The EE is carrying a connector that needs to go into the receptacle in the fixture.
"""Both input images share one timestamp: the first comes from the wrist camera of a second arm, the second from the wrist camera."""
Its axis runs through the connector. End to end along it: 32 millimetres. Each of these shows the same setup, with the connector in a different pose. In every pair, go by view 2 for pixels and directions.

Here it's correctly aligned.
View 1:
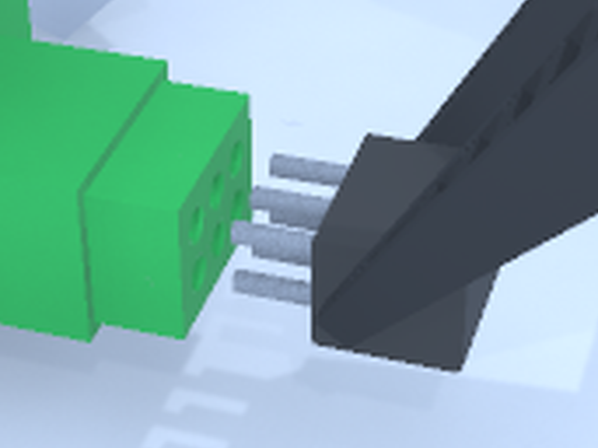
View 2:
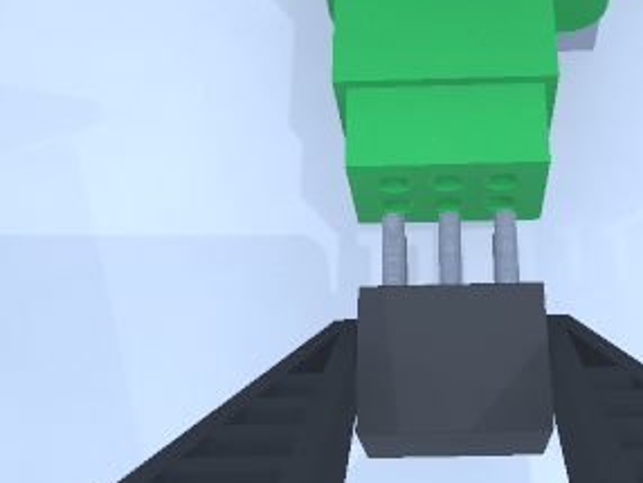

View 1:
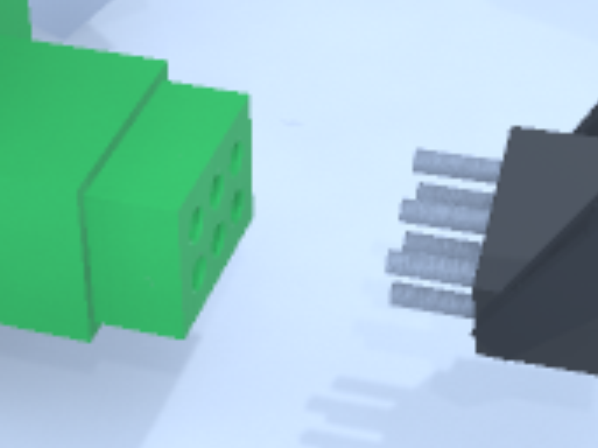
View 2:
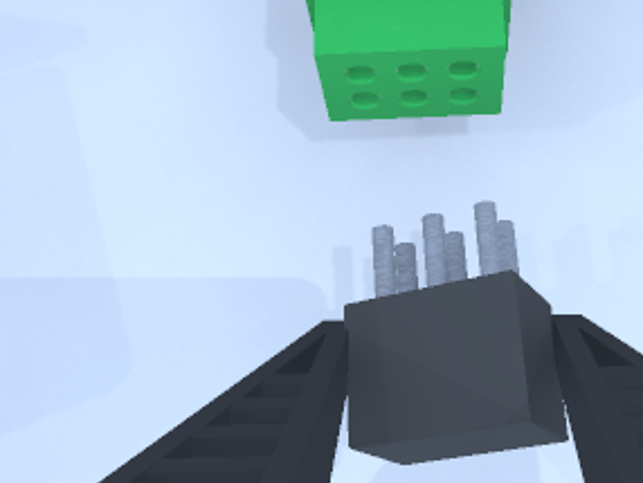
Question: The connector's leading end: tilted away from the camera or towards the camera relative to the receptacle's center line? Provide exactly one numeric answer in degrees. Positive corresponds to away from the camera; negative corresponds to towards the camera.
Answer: 0

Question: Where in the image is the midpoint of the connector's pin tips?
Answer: (443, 226)

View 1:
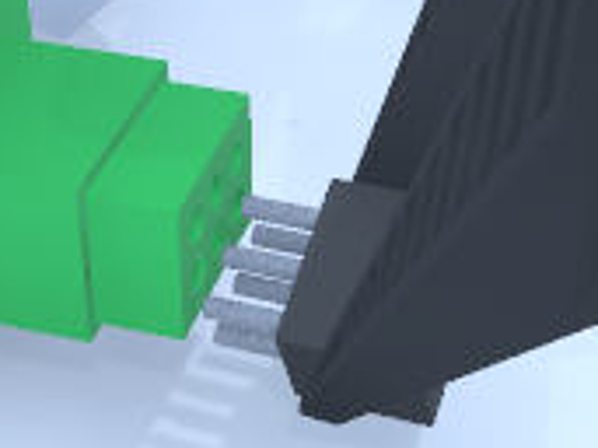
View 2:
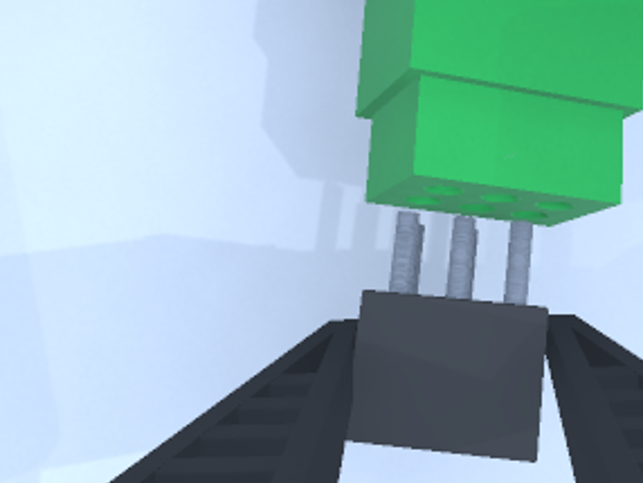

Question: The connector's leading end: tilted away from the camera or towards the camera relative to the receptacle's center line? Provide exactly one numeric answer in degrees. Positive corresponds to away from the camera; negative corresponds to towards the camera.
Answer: 1

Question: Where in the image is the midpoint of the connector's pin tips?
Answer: (466, 224)
